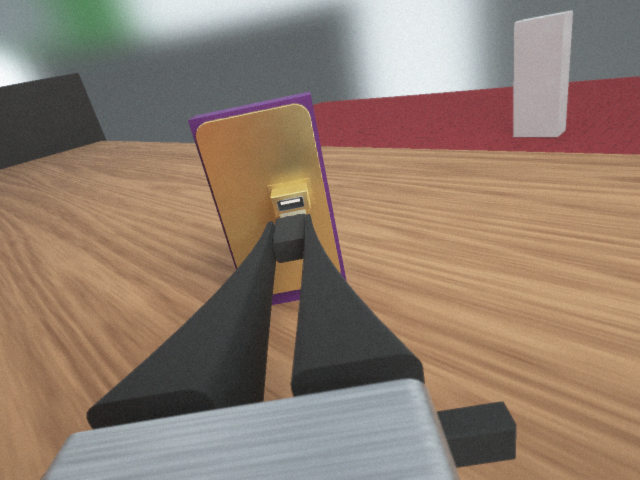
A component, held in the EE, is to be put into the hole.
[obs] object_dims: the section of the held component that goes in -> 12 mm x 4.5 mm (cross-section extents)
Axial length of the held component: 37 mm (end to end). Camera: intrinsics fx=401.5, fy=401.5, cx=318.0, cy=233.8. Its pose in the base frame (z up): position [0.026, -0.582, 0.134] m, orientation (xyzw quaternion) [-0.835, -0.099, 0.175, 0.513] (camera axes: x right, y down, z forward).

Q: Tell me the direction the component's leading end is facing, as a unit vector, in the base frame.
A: [-0.37, 0.93, 0.00]
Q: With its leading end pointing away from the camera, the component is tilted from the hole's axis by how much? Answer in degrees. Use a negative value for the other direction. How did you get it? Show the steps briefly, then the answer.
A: If it were straight, the component would be seen about 22° from end-on
It's seen about 22° from end-on
Its back end leans 22 - 22 = 0°
Final answer: 0
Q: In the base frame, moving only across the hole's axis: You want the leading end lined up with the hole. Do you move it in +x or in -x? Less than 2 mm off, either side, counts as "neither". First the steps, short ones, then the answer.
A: Move right ≈ -1.9 mm, along [0.89, 0.37, -0.27]
Move away from the camera ≈ -2.7 mm, along [-0.25, -0.10, -0.96]
x: -1.9 × 0.89 + -2.7 × -0.25 = -1.0 mm
Final answer: neither
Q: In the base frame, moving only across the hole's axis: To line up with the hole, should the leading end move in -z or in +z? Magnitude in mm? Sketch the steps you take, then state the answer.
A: Move right ≈ -1.9 mm, along [0.89, 0.37, -0.27]
Move away from the camera ≈ -2.7 mm, along [-0.25, -0.10, -0.96]
z: -1.9 × -0.27 + -2.7 × -0.96 = 3.1 mm
Final answer: +z, 3.1 mm
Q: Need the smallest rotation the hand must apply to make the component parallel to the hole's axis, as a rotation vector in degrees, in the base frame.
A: [0, 0, 1]
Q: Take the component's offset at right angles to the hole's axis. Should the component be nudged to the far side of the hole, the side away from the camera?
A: No
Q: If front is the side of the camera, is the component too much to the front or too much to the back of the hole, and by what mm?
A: Too much to the back, 2.7 mm.
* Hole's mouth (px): [290, 204]
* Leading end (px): [293, 215]
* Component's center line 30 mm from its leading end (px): [291, 243]
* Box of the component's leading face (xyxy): [280, 209, 307, 222]
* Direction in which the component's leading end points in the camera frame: [-0.02, -0.42, 0.91]
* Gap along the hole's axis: 8.4 mm
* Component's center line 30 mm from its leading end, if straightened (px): [292, 242]
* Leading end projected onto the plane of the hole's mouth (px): [294, 209]
